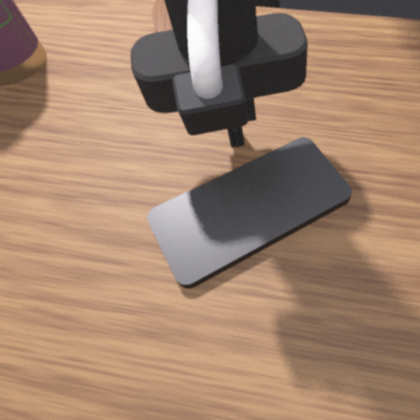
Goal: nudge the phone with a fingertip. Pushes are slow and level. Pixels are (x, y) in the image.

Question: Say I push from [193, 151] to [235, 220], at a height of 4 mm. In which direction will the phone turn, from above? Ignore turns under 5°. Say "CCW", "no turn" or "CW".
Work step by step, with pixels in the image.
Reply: In the image, it goes mostly down.
The center of mass is at [251, 206].
The push's line passes left of the center of mass.
Pushing down, left of the center of mass, turns it counterclockwise.
Answer: CCW
